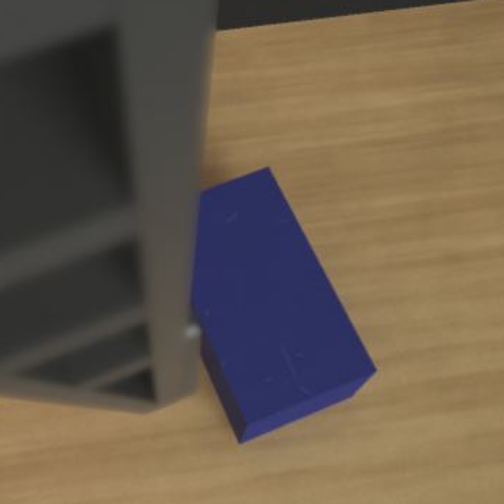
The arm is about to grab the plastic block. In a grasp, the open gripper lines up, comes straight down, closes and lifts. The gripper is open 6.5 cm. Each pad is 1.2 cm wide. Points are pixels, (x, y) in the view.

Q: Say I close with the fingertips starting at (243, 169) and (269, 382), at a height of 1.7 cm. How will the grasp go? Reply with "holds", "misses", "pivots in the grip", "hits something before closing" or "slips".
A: hits something before closing
